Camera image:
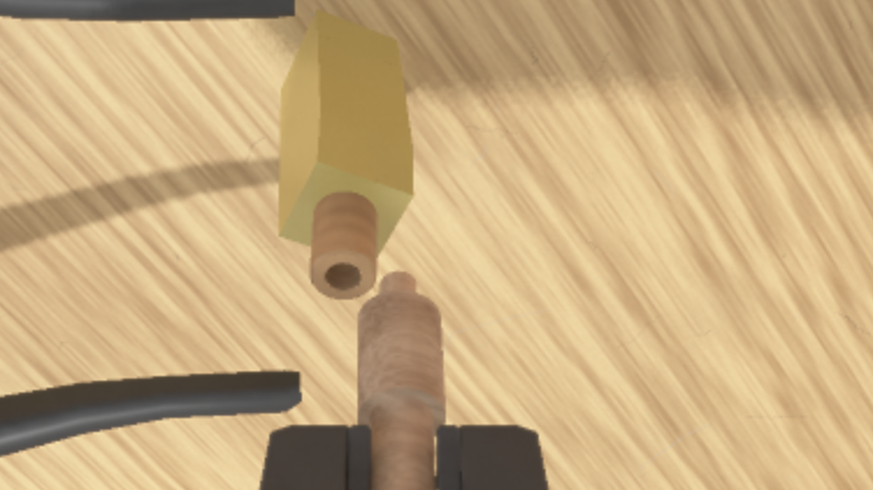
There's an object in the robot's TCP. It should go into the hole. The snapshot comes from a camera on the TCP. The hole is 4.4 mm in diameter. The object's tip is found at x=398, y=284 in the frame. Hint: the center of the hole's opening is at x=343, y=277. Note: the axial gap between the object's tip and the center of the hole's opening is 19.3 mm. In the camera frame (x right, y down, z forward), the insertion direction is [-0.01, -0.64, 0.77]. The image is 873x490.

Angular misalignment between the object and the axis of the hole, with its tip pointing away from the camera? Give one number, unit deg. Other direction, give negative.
-1
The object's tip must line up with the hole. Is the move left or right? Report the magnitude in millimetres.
left, 6.2 mm
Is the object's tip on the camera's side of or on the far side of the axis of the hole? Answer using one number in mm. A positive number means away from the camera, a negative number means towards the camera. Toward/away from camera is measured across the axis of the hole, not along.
-16.4
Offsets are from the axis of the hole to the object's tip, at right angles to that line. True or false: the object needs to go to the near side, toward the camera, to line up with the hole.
False
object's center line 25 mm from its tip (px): x=402, y=469
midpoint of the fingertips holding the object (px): x=403, y=437
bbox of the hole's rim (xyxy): [325, 263, 361, 290]
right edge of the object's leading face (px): x=416, y=284
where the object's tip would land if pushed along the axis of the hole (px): x=397, y=171
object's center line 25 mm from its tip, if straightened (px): x=399, y=468
